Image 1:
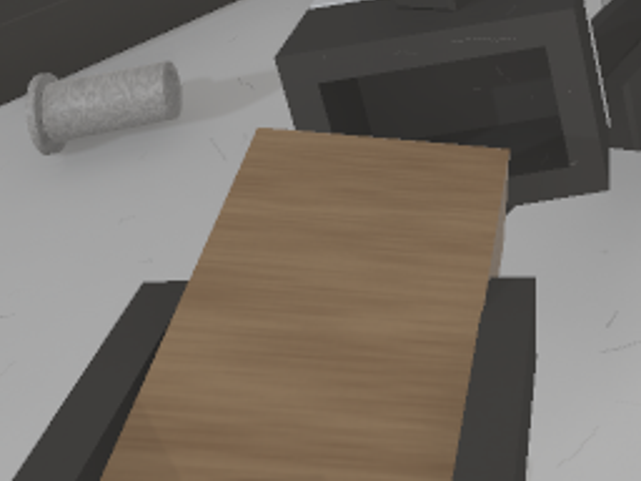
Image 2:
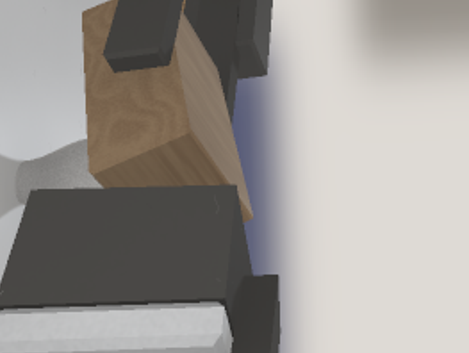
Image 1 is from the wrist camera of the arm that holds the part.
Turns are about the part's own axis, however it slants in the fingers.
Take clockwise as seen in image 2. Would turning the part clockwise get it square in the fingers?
yes
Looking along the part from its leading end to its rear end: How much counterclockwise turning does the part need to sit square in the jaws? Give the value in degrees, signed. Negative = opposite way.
-5
